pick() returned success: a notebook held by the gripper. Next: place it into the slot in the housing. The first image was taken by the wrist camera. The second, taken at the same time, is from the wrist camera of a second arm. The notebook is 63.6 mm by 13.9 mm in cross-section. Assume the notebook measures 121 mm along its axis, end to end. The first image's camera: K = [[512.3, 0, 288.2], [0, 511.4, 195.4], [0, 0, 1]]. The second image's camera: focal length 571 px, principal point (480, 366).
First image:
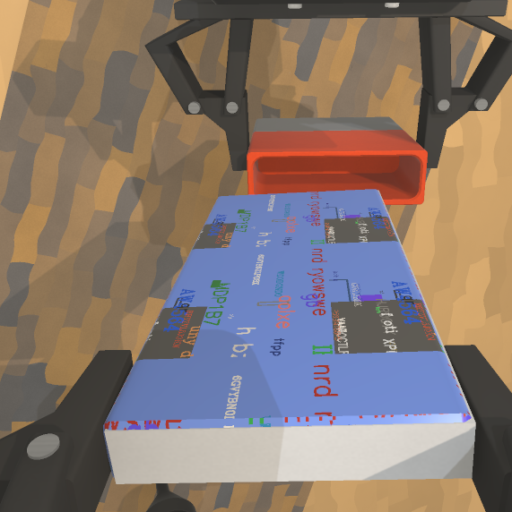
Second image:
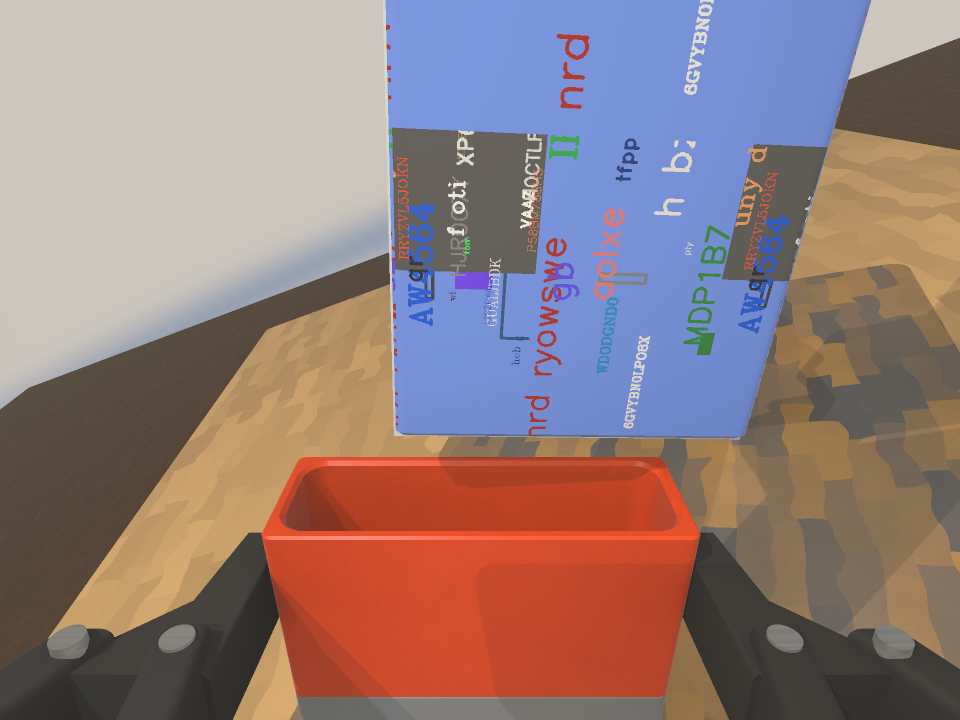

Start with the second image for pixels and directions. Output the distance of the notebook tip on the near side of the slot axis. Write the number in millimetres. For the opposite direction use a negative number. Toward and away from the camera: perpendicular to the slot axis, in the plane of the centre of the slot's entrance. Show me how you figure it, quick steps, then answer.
The second image: tip at (566, 420), slot at (480, 492)
The first image: tip at (298, 208), slot at (336, 179)
Let g be the gap along the axis, d the offset away from the second image's camera, and s the offset to the right in the second image
s ≈ 15.3 mm
In the second image it looks 13.3 mm out along the axis: 0.79 g + 0.62 d - 0.06 s = 13.3
In the first image it looks 6.1 mm out along the axis: 0.31 g + 0.87 d - 0.38 s = 6.1
Solving: g = 10.1 mm, d = 10.1 mm
Answer: -10.1

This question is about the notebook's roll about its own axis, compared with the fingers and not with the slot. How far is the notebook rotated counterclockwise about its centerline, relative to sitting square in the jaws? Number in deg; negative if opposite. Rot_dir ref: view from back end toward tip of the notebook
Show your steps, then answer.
Across its tip, its midline runs from (399, 418) to (728, 422)
Square in the fingers, that would run from (400, 413) to (731, 426)
So it's rolled about 3° counterclockwise
Answer: 3

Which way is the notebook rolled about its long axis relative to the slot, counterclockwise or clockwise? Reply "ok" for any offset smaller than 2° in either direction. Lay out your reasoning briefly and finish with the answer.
Across its tip, its midline runs from (399, 418) to (728, 422)
Matched to the slot, that would run from (400, 413) to (731, 426)
So it's rolled about 3° counterclockwise
Answer: Counterclockwise

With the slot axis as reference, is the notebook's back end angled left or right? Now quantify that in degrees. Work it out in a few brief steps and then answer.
Tip at (566, 420)
50 mm back along its center line: (603, 134)
If it were straight, that would be at (588, 133)
The difference has a component of 15.1 px right
At about 6.74 px/mm, that's 15.1 / 6.74 = 2.2 mm
Its back end leans asin(2.2 / 50) = 3° that way, so its tip points left
Answer: Right, 3°

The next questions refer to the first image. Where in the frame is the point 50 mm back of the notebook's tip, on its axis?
(295, 265)

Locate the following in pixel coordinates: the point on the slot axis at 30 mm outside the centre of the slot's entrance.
(345, 204)

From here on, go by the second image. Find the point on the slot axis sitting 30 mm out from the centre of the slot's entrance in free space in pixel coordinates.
(480, 341)

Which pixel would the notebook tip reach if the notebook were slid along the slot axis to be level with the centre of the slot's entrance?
(563, 464)

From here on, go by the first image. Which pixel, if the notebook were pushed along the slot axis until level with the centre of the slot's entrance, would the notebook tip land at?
(297, 199)
